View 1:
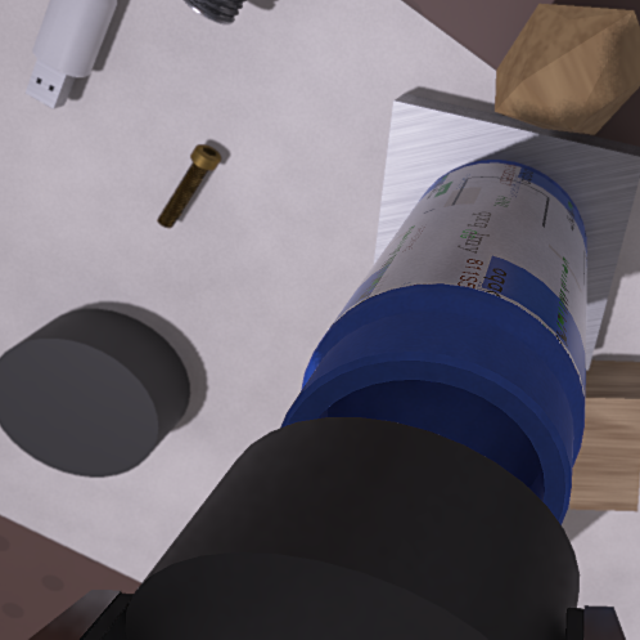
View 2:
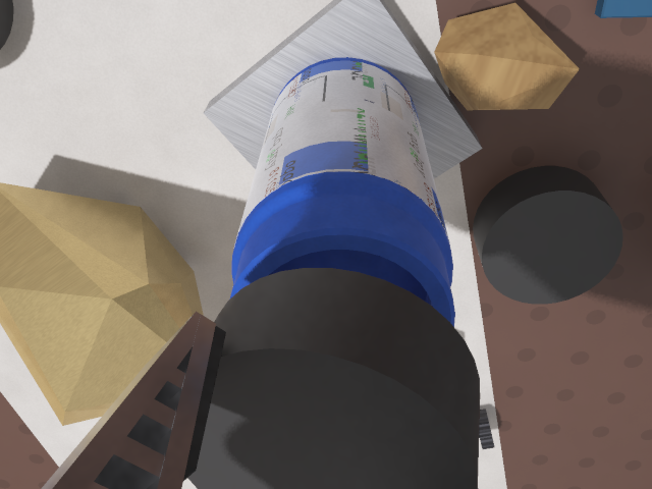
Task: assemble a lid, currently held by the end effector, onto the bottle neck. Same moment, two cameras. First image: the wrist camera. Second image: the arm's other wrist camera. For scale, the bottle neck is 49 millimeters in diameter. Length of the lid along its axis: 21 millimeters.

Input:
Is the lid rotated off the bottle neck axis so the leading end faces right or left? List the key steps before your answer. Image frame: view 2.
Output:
Leading end at [339, 377]
20 mm back along its center line: [315, 464]
If it were straight, that would be at [338, 466]
The difference has a component of 23.2 px left
At about 5.97 px/mm, that's 23.2 / 5.97 = 3.9 mm
Its tail end leans asin(3.9 / 20) = 11° that way, so its leading end points right
Answer: Right
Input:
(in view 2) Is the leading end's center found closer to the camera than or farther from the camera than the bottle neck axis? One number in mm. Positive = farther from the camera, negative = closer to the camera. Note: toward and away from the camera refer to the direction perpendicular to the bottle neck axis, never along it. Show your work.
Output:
View 2: leading end at [339, 377], bottle neck at [340, 326]
View 1: leading end at [399, 554], bottle neck at [422, 484]
Let g be the gap along the axis, d the offset away from view 2's camera, and s the offset to the right in view 2
s ≈ 0.0 mm
In view 2 it looks 9.9 mm out along the axis: 0.66 g + 0.75 d = 9.9
In view 1 it looks -0.1 mm across the axis (right is positive): 0.85 d + 0.53 s = -0.1
Solving: g = 15.1 mm, d = -0.1 mm
Answer: -0.1
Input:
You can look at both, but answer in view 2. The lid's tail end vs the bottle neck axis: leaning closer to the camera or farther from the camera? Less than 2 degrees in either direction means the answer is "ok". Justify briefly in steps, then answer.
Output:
Leading end at [339, 377]
20 mm back along its center line: [315, 464]
If it were straight, that would be at [338, 466]
The difference has a component of 0.6 px farther from the camera
At about 3.77 px/mm, that's 0.6 / 3.77 = 0.2 mm
Its tail end leans asin(0.2 / 20) = 1° that way, so its leading end points closer to the camera
Answer: ok
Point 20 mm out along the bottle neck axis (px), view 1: [391, 582]
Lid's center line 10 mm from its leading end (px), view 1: [371, 618]
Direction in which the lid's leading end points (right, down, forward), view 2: [0.22, -0.55, 0.81]
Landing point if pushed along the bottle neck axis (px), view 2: [340, 326]
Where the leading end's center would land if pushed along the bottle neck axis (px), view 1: [422, 484]
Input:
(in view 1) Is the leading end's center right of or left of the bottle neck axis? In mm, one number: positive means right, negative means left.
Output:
-0.1
